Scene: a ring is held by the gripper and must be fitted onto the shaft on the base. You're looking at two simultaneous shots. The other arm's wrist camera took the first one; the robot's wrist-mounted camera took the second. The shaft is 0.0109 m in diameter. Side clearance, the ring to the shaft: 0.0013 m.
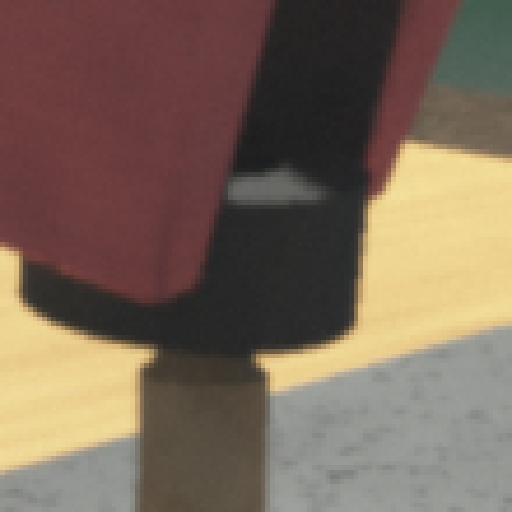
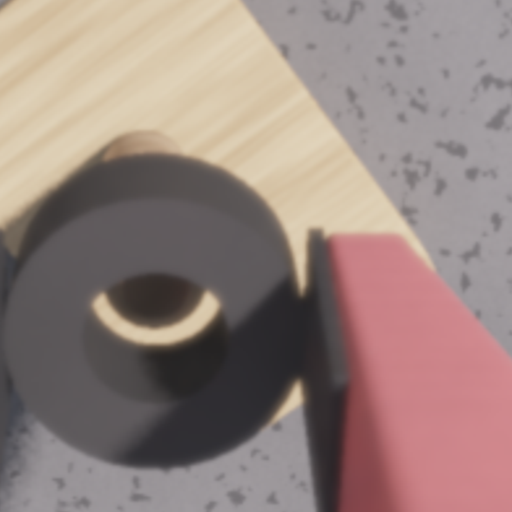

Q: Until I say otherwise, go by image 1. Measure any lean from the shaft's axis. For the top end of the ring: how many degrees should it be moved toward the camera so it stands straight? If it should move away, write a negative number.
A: -4°

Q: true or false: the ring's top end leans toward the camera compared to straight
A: true

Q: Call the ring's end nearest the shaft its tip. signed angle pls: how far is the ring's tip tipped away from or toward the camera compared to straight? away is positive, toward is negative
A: +4°

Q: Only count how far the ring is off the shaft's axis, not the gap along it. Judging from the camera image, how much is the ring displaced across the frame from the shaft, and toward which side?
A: 1 mm toward the left

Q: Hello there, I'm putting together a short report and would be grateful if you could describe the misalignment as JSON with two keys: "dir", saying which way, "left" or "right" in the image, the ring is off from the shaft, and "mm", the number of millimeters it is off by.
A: {"dir": "left", "mm": 1}

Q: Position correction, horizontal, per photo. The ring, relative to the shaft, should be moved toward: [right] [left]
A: Right

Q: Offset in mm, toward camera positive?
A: -1 mm

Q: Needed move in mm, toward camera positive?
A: 1 mm

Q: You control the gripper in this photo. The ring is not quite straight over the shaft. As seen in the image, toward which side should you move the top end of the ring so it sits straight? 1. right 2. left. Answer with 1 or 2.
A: 2

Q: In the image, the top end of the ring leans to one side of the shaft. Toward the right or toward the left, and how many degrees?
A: Toward the right, 3°

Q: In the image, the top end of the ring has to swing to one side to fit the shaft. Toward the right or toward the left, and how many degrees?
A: Toward the left, 3°
